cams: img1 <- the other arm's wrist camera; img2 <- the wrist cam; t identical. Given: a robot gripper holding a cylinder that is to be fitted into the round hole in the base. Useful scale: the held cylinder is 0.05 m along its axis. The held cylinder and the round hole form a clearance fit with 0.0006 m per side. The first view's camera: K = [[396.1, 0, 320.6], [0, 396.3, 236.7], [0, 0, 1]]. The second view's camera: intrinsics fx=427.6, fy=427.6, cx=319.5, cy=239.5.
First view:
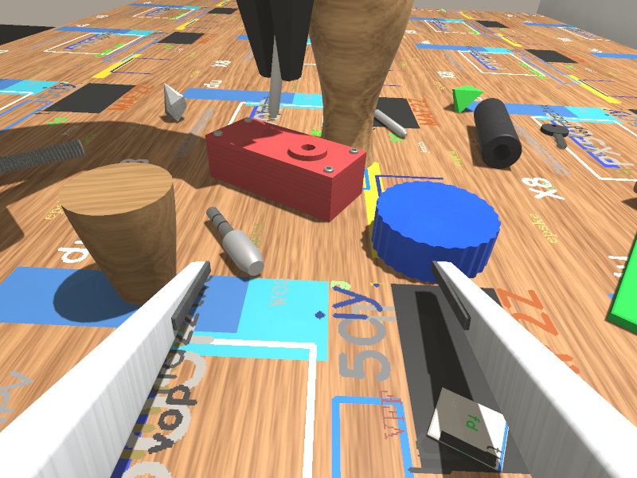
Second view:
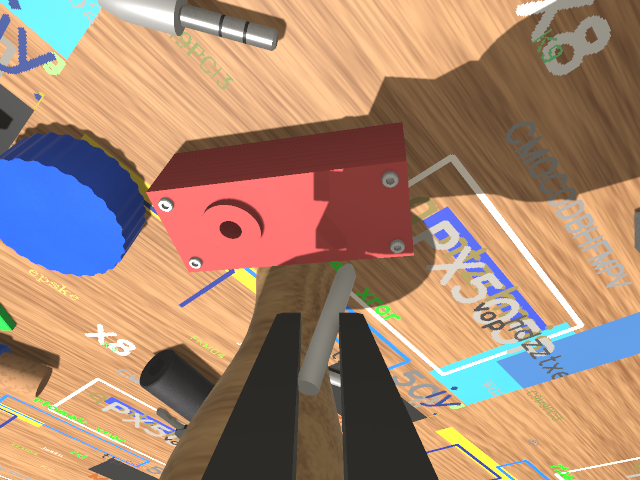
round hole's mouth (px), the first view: (308, 147)
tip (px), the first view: (272, 117)
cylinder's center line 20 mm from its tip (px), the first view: (275, 86)
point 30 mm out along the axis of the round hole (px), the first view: (309, 92)
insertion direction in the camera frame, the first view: [-0.04, 0.80, 0.60]
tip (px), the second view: (349, 266)
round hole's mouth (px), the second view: (230, 230)
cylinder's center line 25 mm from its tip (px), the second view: (330, 318)
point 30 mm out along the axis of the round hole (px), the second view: (204, 292)
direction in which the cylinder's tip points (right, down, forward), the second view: [0.28, -0.62, 0.73]
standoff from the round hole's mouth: 2.4 mm
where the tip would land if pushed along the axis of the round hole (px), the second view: (349, 261)
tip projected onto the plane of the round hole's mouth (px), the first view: (273, 120)
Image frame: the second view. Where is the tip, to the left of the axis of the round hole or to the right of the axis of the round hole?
right
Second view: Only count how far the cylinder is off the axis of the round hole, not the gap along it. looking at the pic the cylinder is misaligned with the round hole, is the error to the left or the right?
to the right
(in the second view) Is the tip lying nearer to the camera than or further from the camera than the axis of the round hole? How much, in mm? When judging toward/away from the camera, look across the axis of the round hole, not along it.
1.8 mm further
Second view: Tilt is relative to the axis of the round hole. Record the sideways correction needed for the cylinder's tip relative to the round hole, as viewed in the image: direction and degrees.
Left, 10°
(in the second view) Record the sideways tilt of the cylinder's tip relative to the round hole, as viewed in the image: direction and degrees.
Right, 10°
